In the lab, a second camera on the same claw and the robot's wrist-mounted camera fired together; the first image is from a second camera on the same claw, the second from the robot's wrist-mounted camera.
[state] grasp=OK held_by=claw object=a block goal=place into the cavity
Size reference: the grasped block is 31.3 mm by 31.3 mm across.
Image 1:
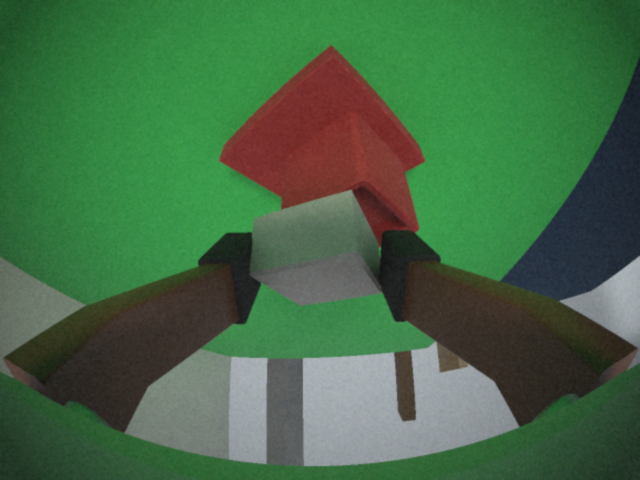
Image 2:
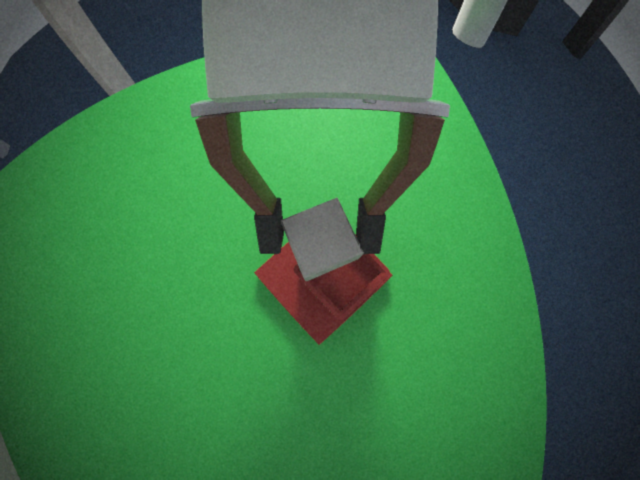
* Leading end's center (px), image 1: (320, 228)
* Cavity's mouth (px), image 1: (351, 229)
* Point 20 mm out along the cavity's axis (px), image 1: (355, 276)
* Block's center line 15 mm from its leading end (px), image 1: (321, 270)
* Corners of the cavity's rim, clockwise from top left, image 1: (292, 229), (361, 190), (407, 230), (345, 256)
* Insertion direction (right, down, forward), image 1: [-0.01, -0.86, 0.51]
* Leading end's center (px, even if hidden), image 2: (321, 244)
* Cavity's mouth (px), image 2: (342, 271)
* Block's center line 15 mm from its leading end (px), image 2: (321, 238)
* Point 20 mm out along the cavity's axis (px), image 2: (345, 266)
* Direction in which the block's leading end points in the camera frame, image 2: [0.00, 0.22, 0.97]
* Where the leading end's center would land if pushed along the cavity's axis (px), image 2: (321, 247)
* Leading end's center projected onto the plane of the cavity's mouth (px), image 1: (320, 208)
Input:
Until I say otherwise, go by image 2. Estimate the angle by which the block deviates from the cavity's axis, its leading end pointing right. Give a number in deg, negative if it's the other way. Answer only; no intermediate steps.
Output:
0
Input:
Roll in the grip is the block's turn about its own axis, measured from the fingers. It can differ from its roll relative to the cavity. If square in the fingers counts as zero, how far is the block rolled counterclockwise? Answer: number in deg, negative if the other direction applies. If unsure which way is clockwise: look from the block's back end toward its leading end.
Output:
23
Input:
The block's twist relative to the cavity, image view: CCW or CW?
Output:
CW
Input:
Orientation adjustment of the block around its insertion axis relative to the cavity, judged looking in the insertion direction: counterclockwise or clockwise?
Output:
counterclockwise
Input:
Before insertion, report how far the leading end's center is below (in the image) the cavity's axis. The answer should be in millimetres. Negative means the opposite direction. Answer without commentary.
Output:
-13.9
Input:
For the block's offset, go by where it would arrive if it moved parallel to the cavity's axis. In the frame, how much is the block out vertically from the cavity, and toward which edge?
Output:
13.9 mm, toward the top edge
